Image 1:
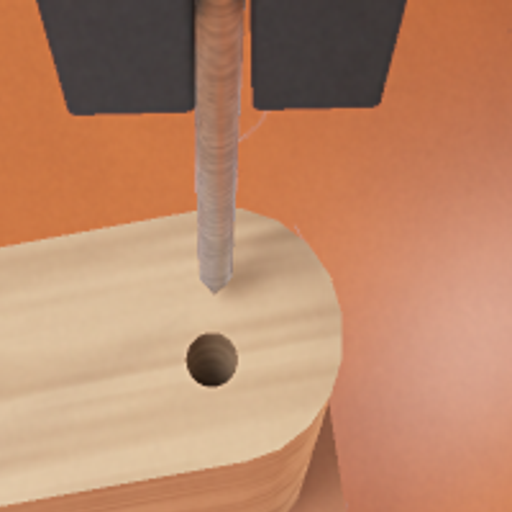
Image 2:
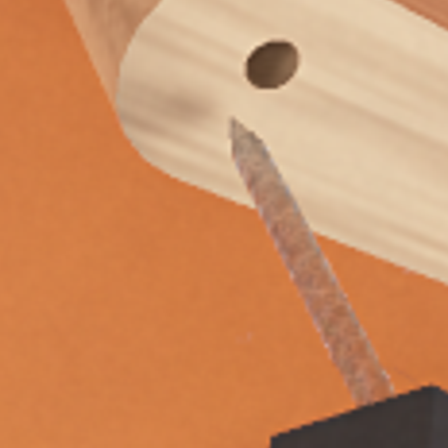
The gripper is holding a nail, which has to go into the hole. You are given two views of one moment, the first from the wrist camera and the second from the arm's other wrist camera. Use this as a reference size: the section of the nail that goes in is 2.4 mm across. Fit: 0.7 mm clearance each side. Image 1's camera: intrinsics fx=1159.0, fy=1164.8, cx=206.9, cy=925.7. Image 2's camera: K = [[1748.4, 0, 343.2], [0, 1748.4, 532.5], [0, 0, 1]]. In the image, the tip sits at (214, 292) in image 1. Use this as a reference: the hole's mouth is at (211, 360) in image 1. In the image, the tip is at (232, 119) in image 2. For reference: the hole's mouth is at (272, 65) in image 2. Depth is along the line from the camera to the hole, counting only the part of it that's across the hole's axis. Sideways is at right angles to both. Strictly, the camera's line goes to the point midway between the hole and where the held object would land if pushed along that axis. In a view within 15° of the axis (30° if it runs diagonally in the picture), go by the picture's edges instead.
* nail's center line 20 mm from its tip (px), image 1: (217, 139)
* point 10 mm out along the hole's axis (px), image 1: (212, 304)
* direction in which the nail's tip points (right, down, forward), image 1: [0.00, -0.13, 0.99]
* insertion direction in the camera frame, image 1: [0.00, -0.13, 0.99]
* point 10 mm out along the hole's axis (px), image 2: (324, 158)
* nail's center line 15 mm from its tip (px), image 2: (308, 267)
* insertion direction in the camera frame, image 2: [-0.34, -0.74, 0.58]
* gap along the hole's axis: 1.2 mm
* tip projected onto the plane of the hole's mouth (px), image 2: (226, 108)
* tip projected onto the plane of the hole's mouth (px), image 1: (214, 299)
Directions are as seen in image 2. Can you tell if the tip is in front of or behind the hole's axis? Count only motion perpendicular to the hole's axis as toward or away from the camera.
behind
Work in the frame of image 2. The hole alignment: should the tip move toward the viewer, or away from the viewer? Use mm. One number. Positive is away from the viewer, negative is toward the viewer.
-1.3
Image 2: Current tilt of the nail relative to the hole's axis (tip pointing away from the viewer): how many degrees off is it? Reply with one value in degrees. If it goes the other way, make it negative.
0
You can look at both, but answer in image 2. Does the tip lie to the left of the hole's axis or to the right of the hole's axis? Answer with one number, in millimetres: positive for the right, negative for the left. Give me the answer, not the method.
-4.0
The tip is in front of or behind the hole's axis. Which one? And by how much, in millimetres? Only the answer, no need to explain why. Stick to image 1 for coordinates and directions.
behind, 4.2 mm
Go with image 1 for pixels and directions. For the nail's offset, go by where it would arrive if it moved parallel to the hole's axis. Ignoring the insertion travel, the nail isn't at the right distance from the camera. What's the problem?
It's too far from the camera.
